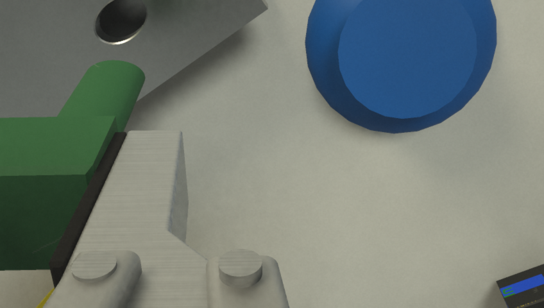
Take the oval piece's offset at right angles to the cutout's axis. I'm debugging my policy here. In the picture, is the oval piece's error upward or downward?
Downward

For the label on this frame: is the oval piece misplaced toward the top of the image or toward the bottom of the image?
Bottom

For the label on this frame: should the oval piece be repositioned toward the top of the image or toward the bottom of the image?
Top

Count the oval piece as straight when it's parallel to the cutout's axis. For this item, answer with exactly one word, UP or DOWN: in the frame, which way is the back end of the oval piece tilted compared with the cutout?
DOWN

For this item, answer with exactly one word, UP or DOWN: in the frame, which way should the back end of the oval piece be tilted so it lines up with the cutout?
UP

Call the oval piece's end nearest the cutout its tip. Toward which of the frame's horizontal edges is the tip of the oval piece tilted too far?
Toward the top edge

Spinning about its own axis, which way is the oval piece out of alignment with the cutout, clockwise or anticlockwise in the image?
It's out clockwise.

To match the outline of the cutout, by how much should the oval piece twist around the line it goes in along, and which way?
Anticlockwise, 34°.

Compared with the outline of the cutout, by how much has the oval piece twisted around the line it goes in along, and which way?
Clockwise, 34°.

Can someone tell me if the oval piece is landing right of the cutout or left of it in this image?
It's landing right of it.

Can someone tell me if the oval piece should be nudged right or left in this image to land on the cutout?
It should be nudged left.

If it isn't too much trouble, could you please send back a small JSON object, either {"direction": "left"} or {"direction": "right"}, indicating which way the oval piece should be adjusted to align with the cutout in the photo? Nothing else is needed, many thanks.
{"direction": "left"}
